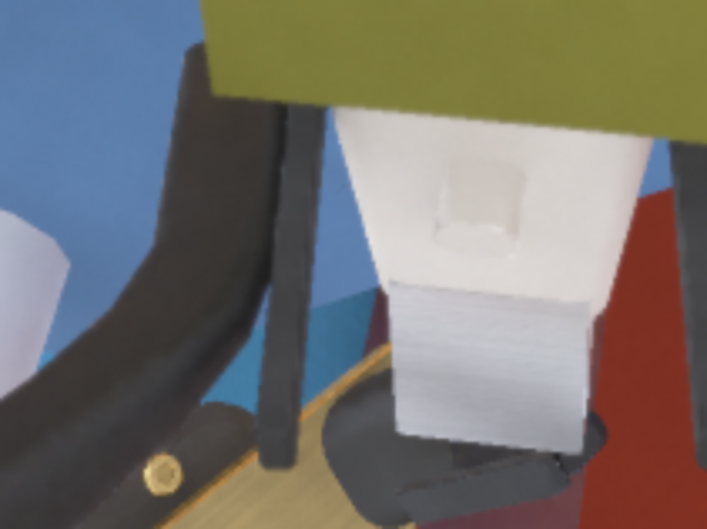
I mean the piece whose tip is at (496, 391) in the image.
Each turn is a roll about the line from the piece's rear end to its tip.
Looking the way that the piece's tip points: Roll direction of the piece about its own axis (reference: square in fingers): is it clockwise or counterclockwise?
Clockwise
